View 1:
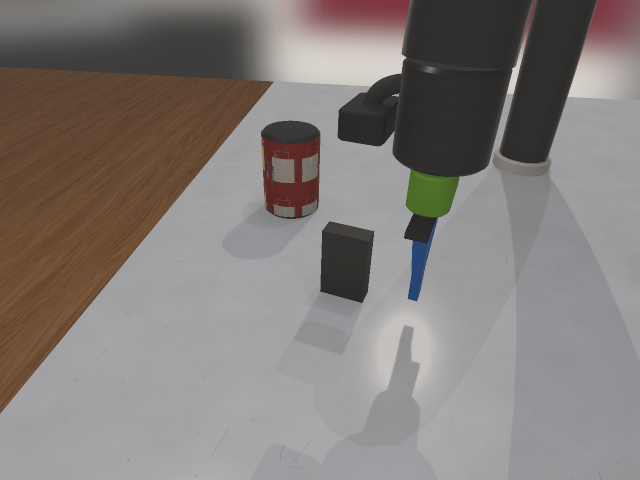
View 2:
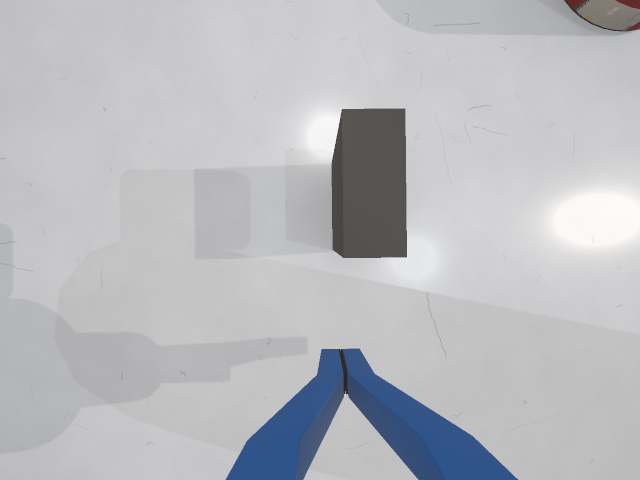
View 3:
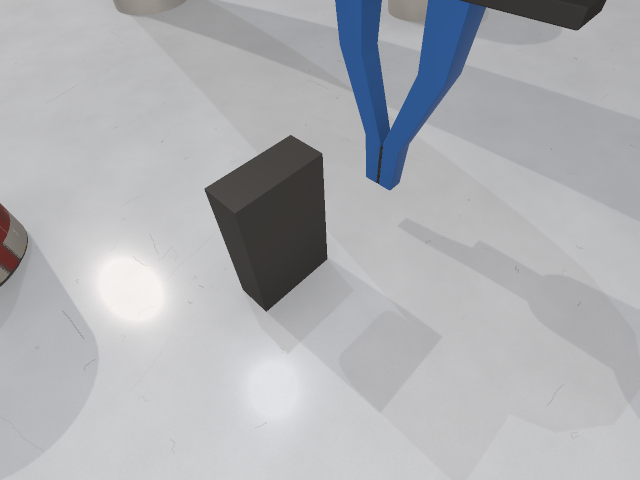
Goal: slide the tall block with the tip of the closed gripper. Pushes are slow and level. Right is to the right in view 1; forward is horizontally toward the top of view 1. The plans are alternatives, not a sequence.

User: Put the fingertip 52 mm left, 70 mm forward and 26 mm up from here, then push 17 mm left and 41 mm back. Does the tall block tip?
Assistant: Yes

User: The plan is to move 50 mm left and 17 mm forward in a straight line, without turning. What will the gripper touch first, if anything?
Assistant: The tall block

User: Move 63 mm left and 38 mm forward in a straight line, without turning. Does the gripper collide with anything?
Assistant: Yes
